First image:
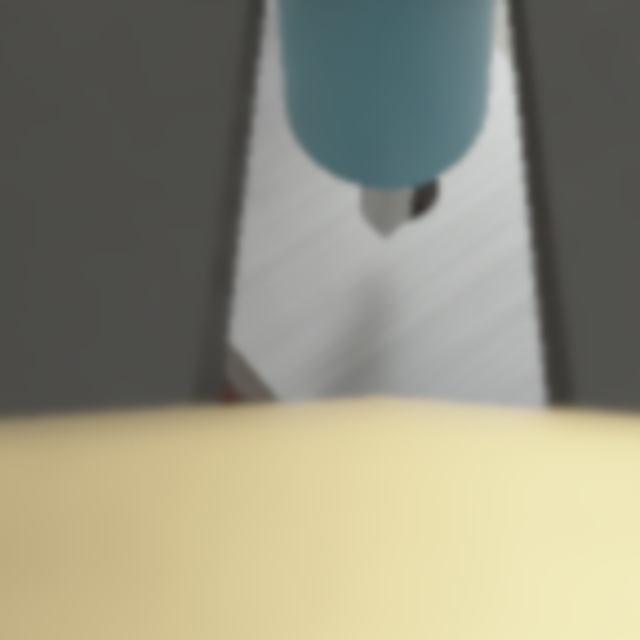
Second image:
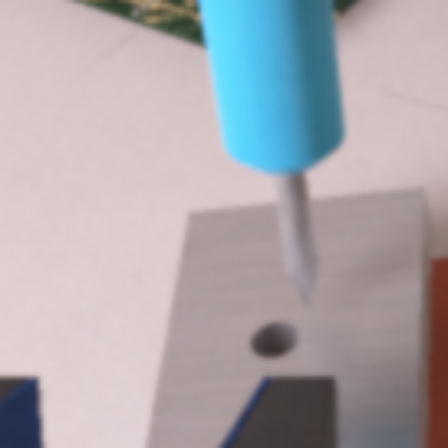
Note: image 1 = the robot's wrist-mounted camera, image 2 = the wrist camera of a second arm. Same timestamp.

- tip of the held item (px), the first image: (385, 236)
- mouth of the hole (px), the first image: (400, 188)
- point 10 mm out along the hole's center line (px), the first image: (401, 101)
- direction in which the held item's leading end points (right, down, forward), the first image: [0.02, 0.48, 0.88]
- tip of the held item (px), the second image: (307, 305)
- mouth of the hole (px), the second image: (274, 339)
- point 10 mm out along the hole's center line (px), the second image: (251, 273)
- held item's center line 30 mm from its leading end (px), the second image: (274, 58)
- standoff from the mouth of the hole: 0.15 cm
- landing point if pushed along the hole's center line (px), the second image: (310, 315)
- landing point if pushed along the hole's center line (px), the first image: (385, 249)
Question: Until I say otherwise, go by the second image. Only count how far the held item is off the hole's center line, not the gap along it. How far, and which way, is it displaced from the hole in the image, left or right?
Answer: 4.4 mm right
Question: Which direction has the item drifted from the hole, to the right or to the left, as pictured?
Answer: It has drifted to the right.
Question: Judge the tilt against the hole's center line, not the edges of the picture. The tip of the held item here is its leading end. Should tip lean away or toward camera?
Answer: away
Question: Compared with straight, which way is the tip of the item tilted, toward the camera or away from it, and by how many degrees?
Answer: Toward the camera, 5°
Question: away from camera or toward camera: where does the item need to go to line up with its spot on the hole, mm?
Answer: toward camera, 1.9 mm
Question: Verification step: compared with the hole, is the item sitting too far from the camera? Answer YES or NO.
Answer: YES
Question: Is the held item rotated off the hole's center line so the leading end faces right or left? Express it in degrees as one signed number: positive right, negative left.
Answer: -8
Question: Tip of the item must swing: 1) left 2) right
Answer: 2
